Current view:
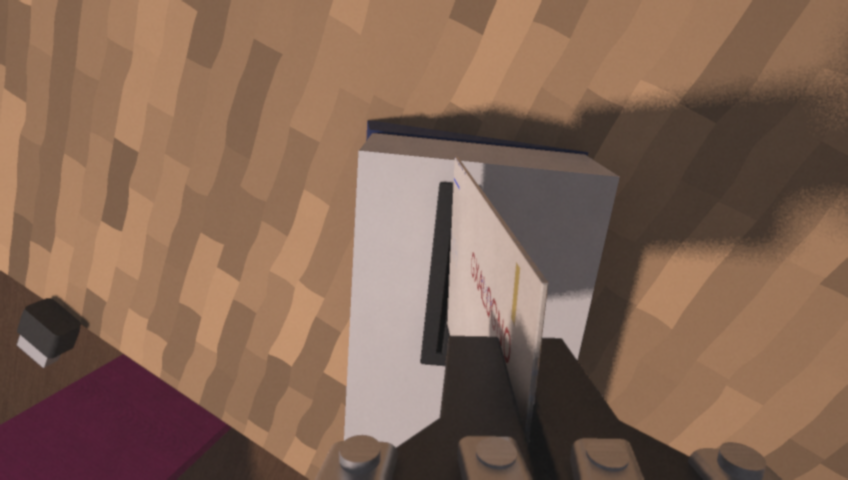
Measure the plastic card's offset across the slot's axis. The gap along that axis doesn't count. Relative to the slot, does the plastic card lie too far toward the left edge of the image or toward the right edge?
It lies too far toward the right edge.
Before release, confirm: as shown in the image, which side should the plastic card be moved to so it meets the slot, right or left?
Left
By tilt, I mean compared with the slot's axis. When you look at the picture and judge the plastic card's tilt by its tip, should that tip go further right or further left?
The tip should go further right.
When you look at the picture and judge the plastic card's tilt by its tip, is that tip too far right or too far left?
The tip is too far left.
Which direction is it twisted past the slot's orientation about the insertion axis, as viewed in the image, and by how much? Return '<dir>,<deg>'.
counterclockwise,4.2
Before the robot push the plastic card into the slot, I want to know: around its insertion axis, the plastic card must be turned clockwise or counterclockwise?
Clockwise
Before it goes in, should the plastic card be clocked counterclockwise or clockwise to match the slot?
clockwise
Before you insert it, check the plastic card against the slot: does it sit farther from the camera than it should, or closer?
Closer
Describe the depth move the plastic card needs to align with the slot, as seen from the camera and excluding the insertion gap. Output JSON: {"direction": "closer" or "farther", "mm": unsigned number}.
{"direction": "farther", "mm": 15.7}
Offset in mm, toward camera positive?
15.7 mm
